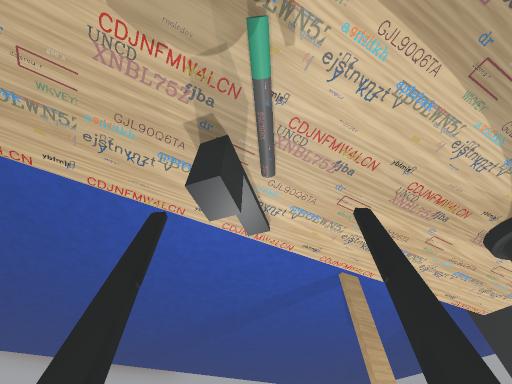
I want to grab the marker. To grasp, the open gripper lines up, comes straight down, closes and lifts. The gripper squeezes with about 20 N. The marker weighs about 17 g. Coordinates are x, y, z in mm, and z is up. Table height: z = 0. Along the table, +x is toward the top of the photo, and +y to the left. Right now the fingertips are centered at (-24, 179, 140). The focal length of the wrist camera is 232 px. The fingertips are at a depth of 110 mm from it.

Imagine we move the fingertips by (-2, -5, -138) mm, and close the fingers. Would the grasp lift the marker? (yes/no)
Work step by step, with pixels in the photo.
Open fingertips: (214, 109) and (309, 107)
Their height above the table: 2 mm
Way in: clear.
The fingers overlap it by 14 mm from their tips.
Width at the pads: 15 mm
Once gripped, the pads press on it head-on.
Weight: about 17 g
Center of mass: (263, 111), 0 mm horizontally from the middle of where it's gripped
The pads can hold that.
Answer: yes

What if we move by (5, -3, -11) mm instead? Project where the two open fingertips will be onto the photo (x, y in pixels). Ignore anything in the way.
(177, 191) and (356, 187)

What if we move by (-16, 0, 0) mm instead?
(174, 235) and (345, 232)
